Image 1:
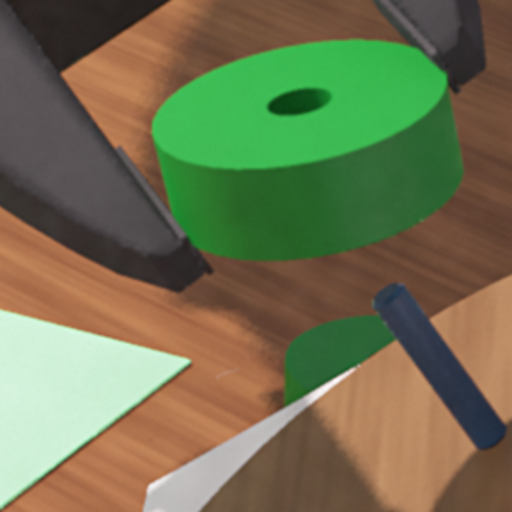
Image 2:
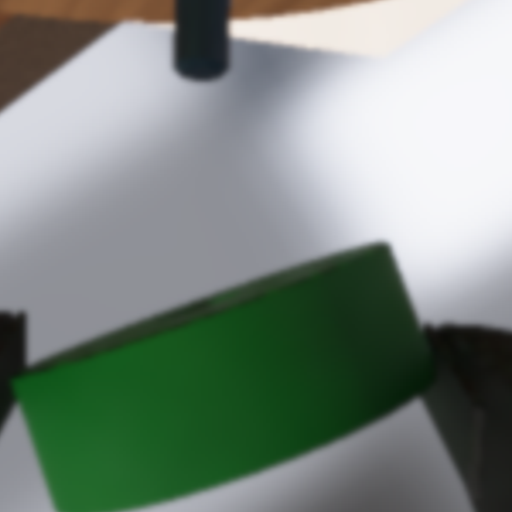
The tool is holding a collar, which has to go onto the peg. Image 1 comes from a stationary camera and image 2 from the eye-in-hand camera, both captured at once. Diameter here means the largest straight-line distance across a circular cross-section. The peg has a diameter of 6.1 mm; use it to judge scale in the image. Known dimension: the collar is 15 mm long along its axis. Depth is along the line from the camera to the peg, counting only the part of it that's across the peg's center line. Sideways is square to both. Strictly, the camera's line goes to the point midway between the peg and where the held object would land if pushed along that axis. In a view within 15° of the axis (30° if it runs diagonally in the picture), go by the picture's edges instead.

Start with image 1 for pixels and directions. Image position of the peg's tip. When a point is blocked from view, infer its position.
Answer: (385, 292)
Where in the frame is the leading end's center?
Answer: (319, 192)
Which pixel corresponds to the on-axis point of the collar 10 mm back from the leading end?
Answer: (306, 131)
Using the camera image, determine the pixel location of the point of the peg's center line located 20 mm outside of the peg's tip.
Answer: (312, 191)
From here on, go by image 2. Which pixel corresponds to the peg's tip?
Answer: (200, 74)
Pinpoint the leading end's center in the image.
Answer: (199, 306)
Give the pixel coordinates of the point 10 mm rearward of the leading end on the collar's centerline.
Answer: (230, 393)
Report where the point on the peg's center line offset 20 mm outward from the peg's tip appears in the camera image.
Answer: (195, 264)
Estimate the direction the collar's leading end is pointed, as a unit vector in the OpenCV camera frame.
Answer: [-0.34, -0.94, 0.09]
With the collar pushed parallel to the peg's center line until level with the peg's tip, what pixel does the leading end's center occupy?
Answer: (205, 107)
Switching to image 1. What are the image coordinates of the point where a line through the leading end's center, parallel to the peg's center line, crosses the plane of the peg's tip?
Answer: (404, 310)
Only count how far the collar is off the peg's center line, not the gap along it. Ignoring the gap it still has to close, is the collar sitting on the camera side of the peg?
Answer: Yes
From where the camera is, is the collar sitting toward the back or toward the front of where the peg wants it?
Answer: front
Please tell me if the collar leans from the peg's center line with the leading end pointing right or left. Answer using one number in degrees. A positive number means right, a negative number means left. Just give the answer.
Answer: -21
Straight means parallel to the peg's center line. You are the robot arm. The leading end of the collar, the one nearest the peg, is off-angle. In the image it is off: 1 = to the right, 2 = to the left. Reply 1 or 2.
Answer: 2
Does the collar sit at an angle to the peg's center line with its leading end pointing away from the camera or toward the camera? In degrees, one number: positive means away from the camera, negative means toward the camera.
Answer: +9
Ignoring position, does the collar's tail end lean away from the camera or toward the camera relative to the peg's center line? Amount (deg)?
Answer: toward, 9°
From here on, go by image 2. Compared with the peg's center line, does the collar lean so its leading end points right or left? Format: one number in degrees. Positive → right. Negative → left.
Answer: -21
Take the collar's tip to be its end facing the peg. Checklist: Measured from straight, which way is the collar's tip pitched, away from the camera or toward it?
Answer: The tip is pitched 10° toward the camera.
